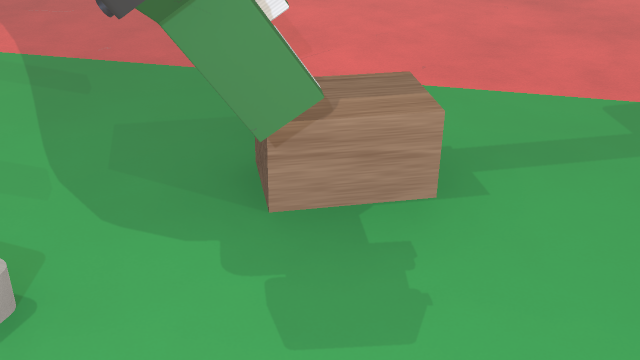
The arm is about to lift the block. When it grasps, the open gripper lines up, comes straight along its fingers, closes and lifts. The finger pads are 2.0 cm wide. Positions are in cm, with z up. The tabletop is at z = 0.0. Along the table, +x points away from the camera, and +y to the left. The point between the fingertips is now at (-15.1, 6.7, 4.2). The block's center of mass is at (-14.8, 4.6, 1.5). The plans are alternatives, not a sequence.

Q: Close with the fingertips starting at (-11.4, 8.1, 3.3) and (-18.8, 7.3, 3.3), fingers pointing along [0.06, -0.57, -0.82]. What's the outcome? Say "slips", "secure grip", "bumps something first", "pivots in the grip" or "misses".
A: misses

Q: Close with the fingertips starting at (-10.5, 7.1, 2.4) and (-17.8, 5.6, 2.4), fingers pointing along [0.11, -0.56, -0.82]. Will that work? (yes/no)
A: yes

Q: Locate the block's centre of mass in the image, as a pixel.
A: (343, 138)

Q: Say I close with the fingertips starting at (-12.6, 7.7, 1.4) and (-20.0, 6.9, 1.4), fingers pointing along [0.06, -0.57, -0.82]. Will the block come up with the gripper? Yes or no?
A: No

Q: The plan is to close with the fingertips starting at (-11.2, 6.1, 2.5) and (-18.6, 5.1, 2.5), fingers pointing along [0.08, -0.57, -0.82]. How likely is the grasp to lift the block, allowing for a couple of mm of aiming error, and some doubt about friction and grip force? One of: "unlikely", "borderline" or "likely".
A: likely

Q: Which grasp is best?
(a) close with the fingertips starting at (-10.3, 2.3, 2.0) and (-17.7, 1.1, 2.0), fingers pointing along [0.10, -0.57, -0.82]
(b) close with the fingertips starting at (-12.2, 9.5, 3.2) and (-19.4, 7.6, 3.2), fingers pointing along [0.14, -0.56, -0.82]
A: (a)
